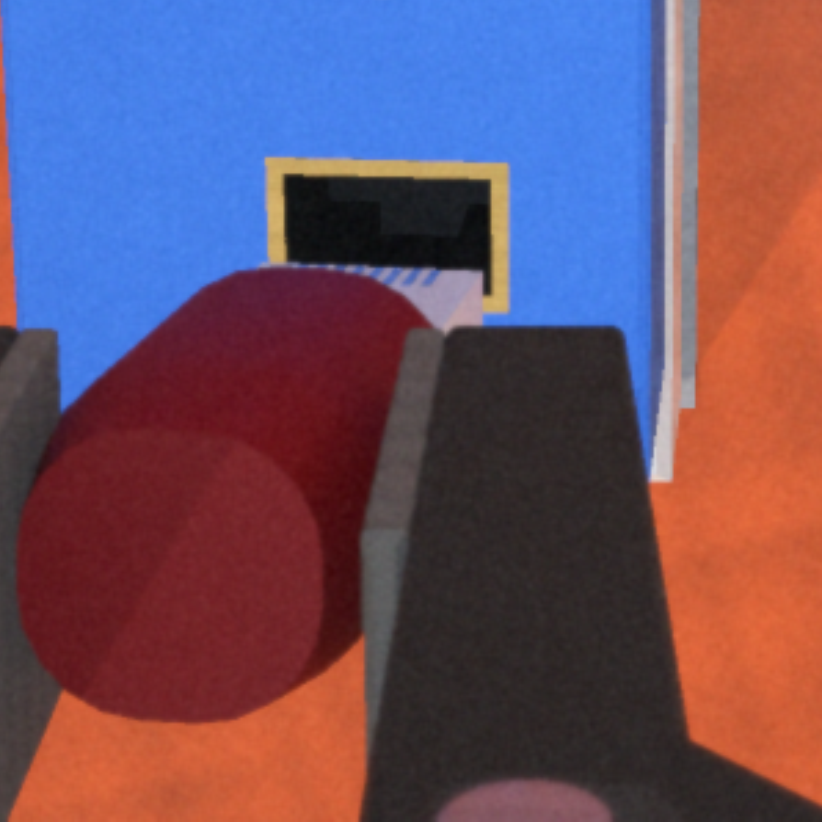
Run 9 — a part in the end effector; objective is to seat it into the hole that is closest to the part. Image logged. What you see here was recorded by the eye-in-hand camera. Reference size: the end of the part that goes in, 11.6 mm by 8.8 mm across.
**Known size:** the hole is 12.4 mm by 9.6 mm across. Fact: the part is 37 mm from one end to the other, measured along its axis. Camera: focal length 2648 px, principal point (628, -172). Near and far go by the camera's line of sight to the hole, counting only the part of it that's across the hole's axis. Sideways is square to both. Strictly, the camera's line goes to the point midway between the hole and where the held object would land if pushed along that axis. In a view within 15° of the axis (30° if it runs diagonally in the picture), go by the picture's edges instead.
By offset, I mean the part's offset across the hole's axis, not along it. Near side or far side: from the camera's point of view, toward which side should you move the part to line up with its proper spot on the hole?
Far side

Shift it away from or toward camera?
Away

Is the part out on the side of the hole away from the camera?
No

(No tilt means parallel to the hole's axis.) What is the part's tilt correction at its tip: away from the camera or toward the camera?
The tip needs 8° toward the camera.

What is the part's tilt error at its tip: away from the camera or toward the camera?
The tip is off by 8° away from the camera.

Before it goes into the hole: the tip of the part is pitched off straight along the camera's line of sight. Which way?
Away from the lens

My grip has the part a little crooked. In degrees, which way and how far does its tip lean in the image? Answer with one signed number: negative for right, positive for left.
-6°

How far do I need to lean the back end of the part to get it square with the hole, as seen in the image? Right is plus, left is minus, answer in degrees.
6°

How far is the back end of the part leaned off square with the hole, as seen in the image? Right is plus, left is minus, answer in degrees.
-6°

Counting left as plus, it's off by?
-1 mm
